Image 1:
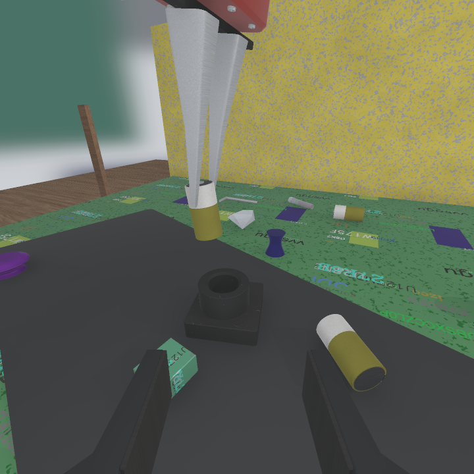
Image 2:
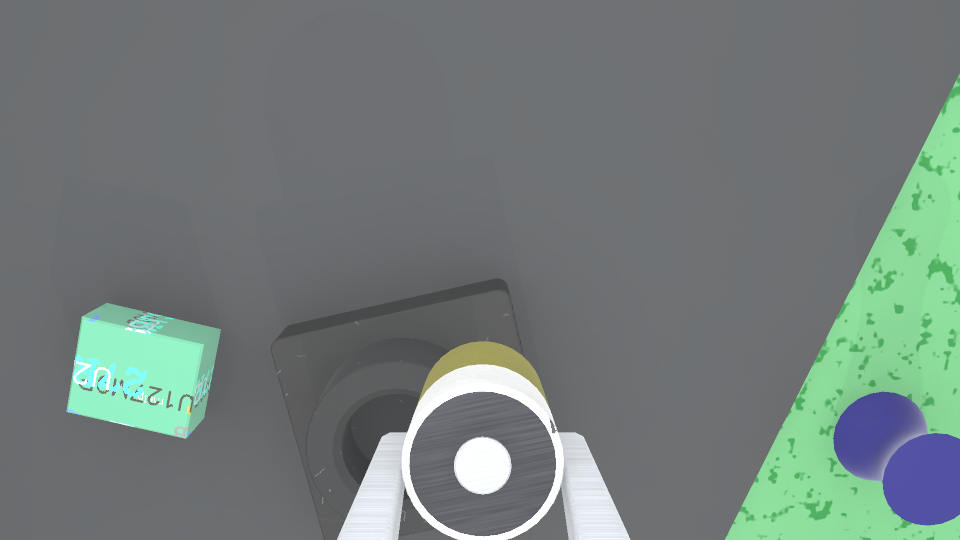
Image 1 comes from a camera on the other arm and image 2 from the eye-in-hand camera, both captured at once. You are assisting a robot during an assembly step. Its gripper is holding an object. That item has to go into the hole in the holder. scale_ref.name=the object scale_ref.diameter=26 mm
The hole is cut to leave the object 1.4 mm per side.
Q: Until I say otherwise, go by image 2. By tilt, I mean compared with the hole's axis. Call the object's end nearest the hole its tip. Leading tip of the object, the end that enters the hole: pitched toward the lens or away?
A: Away

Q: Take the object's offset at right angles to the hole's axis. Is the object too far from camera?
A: No

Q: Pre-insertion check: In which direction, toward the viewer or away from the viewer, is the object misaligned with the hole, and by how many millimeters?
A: Toward the viewer, 26.8 mm

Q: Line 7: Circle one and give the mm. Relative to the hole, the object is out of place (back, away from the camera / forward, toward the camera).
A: Forward, toward the camera, 26.8 mm

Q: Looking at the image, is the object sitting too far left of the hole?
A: No
